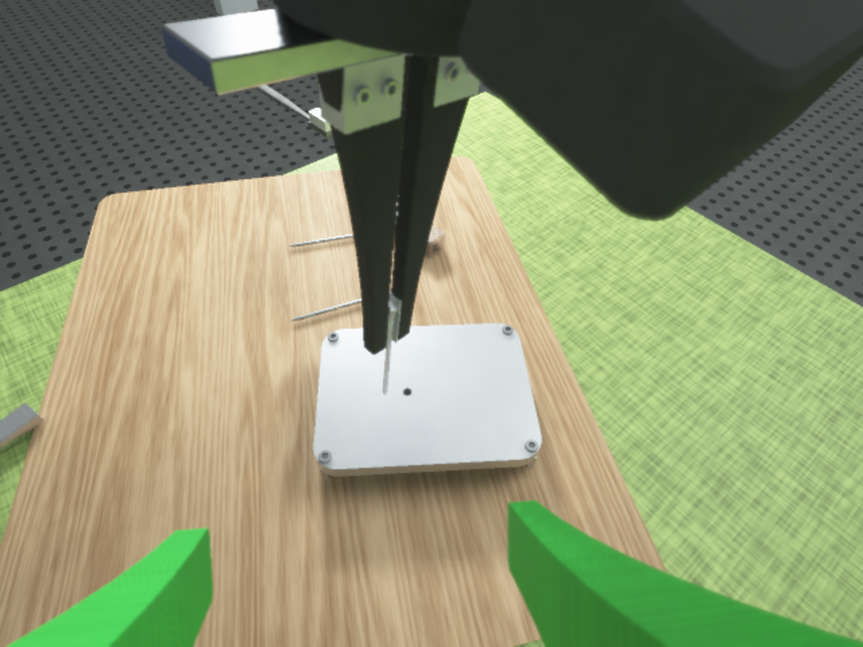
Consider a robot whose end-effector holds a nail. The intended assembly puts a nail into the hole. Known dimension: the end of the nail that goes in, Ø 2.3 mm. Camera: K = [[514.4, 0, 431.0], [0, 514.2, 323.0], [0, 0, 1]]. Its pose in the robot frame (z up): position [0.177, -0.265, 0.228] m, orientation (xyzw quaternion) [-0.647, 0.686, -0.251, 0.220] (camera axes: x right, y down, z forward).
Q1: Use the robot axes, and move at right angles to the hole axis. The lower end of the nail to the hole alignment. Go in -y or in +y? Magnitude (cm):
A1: 1.01 cm -y
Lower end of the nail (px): x=384, y=395
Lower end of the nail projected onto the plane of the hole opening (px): x=386, y=412
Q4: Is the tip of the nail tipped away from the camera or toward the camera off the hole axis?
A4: Toward
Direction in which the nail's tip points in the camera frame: [-0.11, 0.68, 0.72]
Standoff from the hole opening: 1.48 cm
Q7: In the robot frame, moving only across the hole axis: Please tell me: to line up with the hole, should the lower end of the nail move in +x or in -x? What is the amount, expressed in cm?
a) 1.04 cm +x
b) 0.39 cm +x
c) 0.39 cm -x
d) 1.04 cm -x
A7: a
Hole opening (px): x=407, y=391
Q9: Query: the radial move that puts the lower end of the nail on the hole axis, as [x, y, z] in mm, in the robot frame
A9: [10.4, -10.1, 0.0]
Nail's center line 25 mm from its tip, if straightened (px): x=381, y=362
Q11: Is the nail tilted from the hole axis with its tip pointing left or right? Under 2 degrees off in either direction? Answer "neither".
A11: Left
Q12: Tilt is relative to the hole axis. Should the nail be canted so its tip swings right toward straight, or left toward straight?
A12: Right
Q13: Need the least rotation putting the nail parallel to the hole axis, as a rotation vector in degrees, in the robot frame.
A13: [-6, -4, 0]
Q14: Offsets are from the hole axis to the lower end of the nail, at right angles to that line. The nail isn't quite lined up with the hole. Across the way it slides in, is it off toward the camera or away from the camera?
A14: toward
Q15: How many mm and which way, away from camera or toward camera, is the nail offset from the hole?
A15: 10.1 mm toward the camera.
